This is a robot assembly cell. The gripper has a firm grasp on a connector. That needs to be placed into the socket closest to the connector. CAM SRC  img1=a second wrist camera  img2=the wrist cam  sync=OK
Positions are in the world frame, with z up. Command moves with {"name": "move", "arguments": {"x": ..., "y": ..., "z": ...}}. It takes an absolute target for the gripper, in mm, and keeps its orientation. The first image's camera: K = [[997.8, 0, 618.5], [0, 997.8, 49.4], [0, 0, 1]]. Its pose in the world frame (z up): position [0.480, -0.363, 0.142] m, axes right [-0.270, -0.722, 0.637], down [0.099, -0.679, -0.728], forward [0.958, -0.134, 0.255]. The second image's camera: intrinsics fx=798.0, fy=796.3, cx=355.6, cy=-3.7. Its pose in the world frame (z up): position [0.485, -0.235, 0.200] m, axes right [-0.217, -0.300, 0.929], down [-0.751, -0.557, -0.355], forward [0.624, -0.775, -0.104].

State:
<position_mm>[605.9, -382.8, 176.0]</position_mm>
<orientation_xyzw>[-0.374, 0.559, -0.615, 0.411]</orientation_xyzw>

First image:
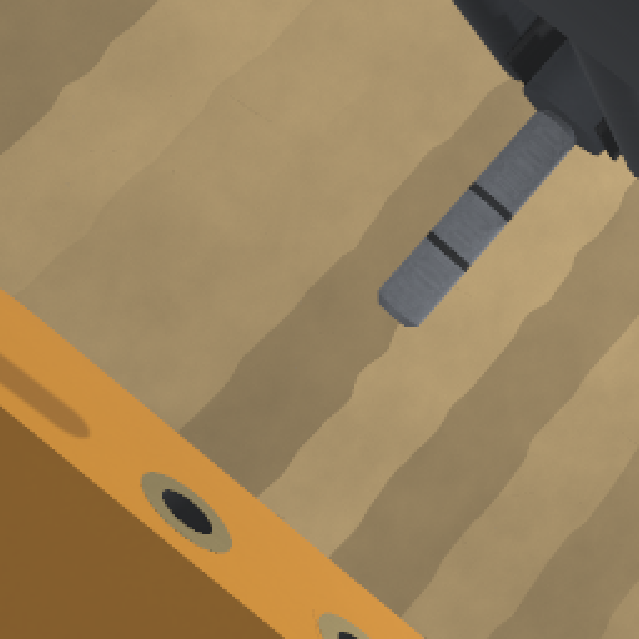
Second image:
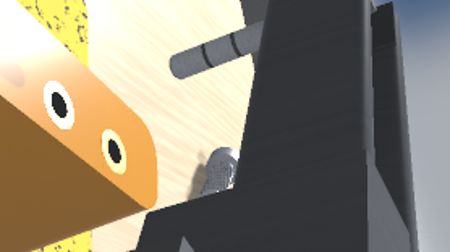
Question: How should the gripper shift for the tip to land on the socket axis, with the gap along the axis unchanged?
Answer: {"name": "move", "arguments": {"x": 605.7, "y": -380.0, "z": 176.0}}

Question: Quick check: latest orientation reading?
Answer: [-0.374, 0.559, -0.615, 0.411]
